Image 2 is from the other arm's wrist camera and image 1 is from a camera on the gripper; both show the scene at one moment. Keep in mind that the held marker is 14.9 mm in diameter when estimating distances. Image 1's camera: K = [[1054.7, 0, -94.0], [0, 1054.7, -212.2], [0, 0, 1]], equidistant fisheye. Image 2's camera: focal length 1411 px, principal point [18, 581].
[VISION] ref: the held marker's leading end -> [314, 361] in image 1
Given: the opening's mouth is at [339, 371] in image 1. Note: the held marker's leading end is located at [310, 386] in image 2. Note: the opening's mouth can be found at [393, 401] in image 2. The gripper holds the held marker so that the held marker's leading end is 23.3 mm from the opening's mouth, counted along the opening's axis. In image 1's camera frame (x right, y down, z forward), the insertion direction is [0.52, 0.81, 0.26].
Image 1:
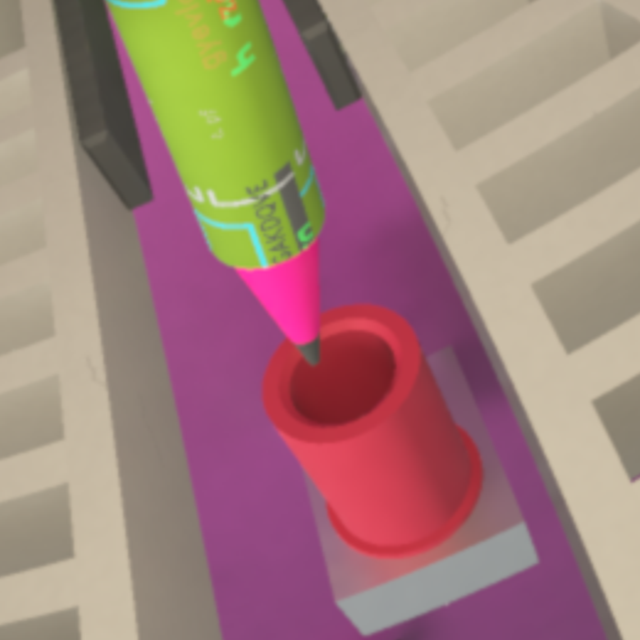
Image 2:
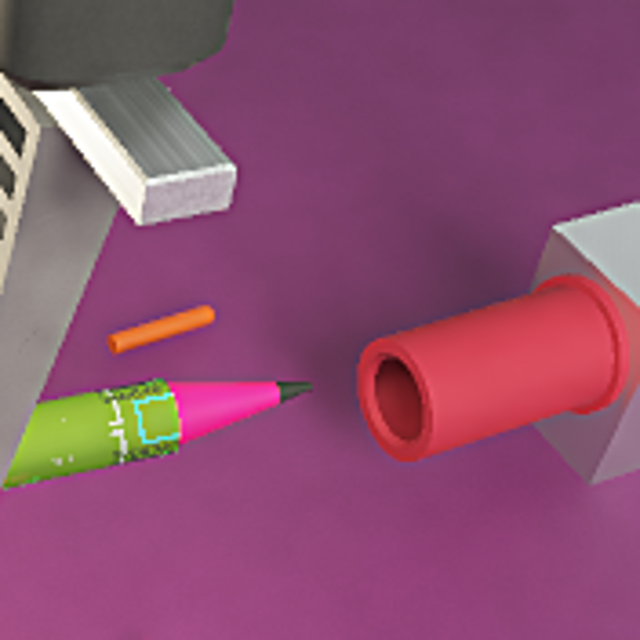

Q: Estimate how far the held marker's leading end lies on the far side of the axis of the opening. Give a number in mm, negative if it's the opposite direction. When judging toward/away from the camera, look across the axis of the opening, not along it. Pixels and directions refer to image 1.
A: -12.8
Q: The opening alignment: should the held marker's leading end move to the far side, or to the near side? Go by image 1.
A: far side
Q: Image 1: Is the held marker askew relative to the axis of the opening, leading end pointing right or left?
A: left
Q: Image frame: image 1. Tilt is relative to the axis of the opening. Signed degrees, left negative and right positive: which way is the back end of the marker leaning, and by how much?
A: +7°
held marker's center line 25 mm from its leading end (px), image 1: [276, 251]
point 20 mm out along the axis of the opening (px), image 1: [302, 307]
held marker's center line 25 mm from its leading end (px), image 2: [194, 410]
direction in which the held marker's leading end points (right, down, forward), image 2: [0.96, -0.22, 0.18]
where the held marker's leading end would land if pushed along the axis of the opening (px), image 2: [408, 356]
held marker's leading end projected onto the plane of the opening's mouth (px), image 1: [357, 433]
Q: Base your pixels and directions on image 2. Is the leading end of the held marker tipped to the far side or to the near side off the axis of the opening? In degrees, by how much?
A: 5° to the near side
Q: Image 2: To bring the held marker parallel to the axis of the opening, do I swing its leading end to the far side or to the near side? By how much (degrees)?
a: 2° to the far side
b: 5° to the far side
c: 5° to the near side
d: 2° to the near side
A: b
